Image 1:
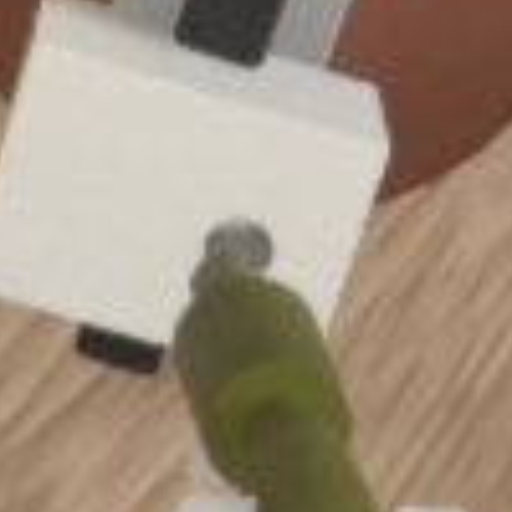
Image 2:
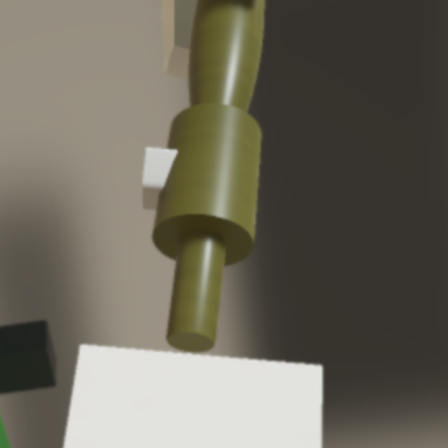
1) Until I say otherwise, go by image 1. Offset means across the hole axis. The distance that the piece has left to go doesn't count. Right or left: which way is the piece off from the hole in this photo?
It's off to the left.
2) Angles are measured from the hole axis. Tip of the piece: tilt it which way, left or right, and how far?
7° to the right
